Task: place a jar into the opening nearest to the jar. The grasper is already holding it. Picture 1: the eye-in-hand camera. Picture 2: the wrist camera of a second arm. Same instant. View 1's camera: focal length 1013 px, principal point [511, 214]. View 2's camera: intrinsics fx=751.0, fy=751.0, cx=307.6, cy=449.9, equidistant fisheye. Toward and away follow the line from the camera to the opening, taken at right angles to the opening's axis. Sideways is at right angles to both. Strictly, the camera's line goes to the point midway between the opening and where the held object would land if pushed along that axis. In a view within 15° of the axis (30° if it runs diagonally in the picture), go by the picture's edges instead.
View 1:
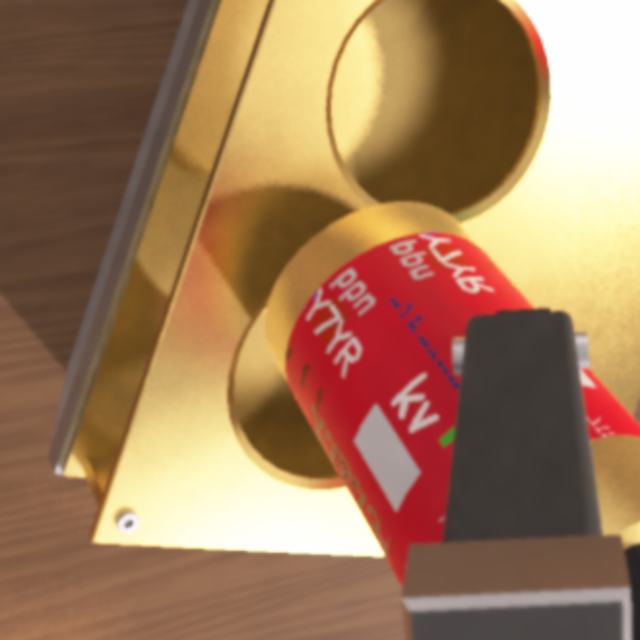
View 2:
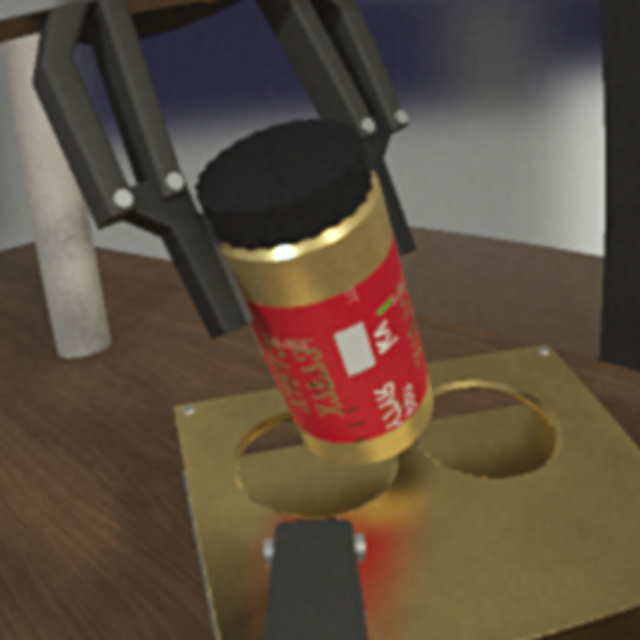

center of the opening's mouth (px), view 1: [352, 373]
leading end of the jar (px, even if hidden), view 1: [370, 292]
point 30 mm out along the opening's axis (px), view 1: [413, 427]
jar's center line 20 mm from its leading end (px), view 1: [412, 351]
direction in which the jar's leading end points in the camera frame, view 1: [-0.51, -0.53, 0.68]
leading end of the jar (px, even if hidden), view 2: [366, 412]
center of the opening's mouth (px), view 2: [314, 458]
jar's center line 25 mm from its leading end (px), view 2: [349, 363]
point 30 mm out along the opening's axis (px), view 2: [312, 386]
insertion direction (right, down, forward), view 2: [0.03, 0.76, 0.65]
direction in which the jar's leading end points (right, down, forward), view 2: [0.28, 0.60, 0.75]
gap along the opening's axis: 9.5 mm
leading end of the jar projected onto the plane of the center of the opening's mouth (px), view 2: [365, 433]
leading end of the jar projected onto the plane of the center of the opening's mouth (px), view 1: [352, 279]

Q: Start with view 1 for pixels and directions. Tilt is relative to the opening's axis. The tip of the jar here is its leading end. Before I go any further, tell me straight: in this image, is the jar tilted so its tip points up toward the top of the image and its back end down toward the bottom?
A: Yes

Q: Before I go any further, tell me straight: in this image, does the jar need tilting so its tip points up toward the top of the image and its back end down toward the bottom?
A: No

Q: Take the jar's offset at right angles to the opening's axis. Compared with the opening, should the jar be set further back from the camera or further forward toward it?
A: Further back

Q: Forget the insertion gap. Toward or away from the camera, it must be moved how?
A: Away from the camera

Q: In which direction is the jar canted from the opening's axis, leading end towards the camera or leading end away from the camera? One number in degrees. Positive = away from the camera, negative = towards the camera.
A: -13

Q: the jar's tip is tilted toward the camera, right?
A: yes

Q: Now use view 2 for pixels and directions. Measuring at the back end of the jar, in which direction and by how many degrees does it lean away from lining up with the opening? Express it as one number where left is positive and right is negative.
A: +14°

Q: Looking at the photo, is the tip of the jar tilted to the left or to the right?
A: To the right.

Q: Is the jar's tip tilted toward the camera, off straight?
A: No.

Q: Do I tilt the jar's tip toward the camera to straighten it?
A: Yes.
